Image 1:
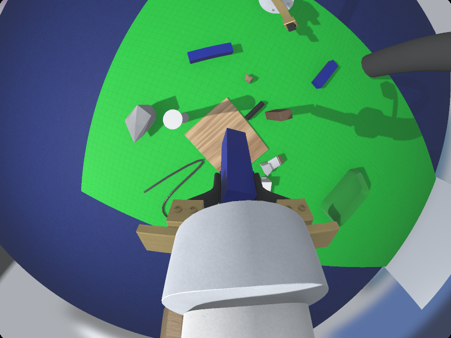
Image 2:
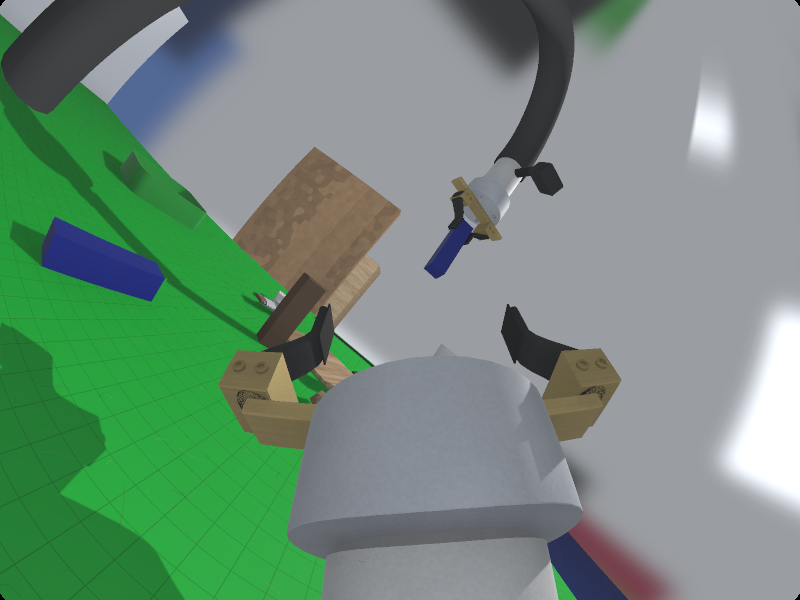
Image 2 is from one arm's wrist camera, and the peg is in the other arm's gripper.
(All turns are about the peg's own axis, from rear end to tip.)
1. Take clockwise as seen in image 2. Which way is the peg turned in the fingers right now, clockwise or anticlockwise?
Anticlockwise
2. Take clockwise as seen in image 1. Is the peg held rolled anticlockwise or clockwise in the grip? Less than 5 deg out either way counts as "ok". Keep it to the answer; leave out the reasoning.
Clockwise
